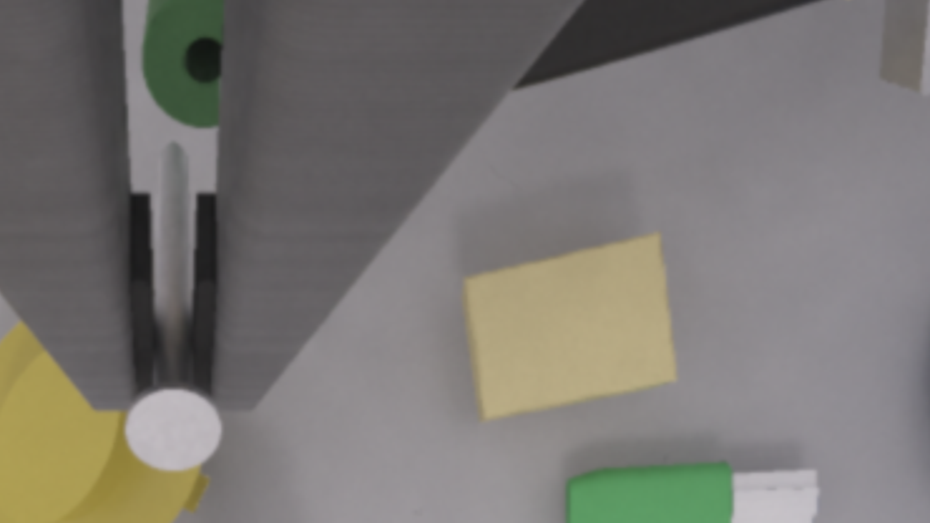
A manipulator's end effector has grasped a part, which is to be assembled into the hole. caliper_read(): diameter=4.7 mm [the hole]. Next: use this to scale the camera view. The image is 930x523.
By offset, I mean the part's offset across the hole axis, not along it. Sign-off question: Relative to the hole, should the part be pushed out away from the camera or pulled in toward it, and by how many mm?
In toward the camera, 6.3 mm

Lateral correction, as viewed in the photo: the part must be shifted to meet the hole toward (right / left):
Right

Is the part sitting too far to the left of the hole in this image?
Yes

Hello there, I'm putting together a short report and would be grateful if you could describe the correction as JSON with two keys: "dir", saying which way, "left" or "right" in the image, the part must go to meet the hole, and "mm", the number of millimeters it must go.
{"dir": "right", "mm": 3.3}
